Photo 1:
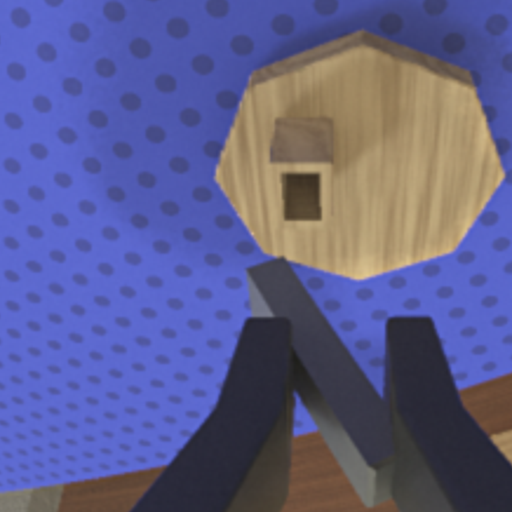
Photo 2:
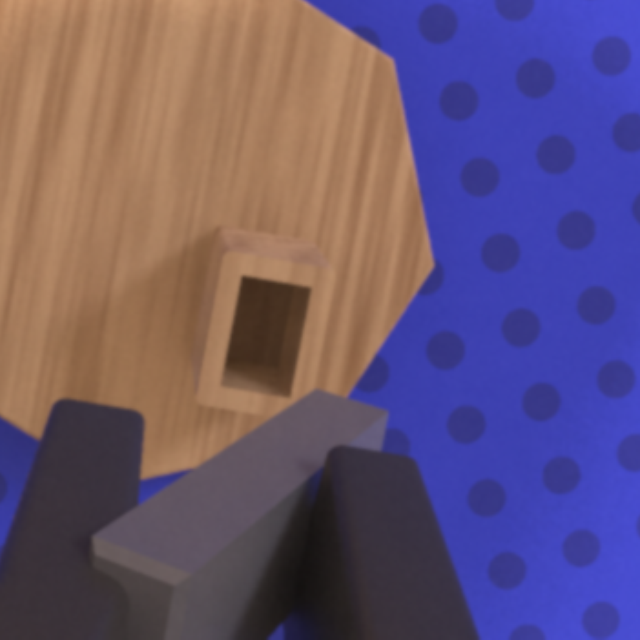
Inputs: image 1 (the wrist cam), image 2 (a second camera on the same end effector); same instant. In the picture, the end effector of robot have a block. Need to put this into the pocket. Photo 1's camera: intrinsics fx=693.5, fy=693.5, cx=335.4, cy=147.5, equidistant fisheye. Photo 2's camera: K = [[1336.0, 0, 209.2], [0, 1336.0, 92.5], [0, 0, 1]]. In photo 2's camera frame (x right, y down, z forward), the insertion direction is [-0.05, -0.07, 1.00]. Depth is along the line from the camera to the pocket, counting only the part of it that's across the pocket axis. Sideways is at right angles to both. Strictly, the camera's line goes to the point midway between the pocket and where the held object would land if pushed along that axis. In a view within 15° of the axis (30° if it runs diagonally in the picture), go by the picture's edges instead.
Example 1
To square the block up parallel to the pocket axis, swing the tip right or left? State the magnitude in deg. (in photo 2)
left, 23.5°
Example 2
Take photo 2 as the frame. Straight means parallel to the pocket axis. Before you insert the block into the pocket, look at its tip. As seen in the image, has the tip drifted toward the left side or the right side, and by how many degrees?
The right side, 23.5 degrees
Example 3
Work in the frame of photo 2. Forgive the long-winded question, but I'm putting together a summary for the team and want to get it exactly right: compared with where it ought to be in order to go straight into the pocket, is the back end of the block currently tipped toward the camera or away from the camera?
Toward
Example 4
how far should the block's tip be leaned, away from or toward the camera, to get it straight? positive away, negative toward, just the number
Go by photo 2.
-13.5°
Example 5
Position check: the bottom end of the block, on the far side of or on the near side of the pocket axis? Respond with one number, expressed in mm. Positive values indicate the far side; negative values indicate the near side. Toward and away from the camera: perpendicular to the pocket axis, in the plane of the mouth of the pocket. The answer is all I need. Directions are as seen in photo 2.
6.9
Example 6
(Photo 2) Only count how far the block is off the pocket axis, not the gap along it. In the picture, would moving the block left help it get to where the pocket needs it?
Yes
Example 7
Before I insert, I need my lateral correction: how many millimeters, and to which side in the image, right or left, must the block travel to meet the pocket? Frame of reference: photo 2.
3.2 mm, left
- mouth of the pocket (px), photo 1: (301,197)
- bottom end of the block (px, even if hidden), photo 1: (265,284)
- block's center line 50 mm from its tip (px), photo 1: (377,458)
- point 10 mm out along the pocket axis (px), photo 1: (300,222)
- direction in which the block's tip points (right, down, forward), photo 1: [-0.45, -0.48, 0.75]
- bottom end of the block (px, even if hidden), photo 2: (342,459)
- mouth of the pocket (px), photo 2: (266,337)
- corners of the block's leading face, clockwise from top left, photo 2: (324,396), (382,414), (360,523), (303,503)
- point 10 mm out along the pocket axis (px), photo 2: (273,356)
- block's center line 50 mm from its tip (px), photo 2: (149,624)
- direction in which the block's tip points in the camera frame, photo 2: [0.40, -0.02, 0.91]
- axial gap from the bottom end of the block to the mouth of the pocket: 35.5 mm
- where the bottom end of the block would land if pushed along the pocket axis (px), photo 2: (304,373)
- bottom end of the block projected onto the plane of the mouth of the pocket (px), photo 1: (276,184)
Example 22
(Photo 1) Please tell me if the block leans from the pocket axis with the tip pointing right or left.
left
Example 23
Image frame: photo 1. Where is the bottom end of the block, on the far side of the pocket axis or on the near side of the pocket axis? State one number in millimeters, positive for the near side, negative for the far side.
3.4
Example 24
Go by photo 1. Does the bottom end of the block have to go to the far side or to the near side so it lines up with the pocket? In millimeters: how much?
far side, 3.4 mm
